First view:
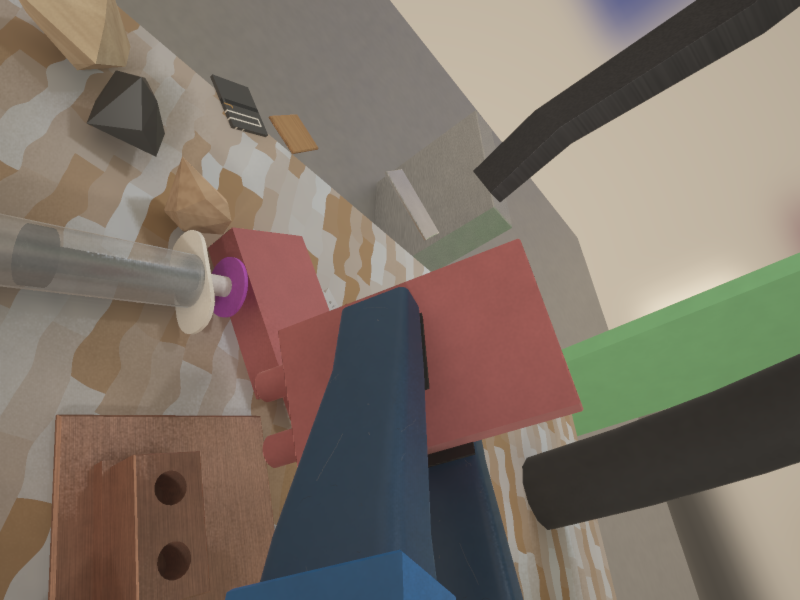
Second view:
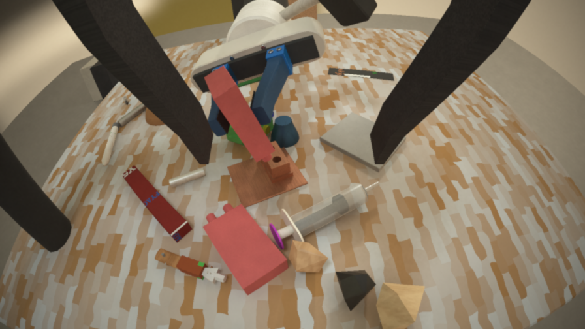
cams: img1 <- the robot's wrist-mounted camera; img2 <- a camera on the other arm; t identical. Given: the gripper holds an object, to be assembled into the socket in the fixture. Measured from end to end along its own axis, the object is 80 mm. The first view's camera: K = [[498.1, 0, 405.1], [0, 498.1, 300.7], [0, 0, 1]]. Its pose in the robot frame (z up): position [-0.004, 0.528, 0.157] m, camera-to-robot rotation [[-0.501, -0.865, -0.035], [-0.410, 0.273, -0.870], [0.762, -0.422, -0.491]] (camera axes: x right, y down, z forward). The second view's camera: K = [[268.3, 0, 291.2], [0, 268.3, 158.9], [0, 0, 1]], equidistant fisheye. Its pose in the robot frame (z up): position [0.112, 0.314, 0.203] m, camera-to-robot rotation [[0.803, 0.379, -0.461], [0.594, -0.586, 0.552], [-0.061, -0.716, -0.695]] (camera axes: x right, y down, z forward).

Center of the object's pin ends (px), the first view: [267, 419]
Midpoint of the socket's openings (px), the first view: [172, 523]
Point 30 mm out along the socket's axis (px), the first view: [241, 497]
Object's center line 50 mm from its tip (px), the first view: [433, 363]
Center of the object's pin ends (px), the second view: [263, 152]
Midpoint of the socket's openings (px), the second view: [273, 153]
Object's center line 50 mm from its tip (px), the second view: [237, 111]
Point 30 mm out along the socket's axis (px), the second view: [270, 130]
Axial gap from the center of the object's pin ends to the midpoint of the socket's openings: 25.0 mm
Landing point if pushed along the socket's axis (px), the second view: [267, 171]
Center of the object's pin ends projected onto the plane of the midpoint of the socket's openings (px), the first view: [215, 444]
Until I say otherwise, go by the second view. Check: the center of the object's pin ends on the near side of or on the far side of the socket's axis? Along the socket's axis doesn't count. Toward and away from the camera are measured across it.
Near side
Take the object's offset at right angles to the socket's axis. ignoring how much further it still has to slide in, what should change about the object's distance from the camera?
make it farther
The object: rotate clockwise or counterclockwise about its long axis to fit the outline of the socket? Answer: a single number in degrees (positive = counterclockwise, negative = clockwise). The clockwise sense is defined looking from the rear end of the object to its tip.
-1
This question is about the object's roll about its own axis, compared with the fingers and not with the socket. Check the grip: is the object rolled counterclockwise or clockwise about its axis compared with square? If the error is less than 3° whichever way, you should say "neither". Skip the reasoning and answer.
Counterclockwise
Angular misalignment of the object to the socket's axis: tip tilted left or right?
Right
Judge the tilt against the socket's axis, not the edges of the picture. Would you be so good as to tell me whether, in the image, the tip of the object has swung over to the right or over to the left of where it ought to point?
It has swung 16° over to the right.
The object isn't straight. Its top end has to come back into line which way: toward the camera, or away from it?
away
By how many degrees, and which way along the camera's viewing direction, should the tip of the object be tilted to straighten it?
3° toward the camera
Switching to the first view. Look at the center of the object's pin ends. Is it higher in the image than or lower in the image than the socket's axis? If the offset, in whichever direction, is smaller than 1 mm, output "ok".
Higher
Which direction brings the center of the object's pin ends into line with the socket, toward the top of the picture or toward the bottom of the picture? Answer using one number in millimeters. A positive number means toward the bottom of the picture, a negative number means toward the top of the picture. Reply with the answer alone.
15.2
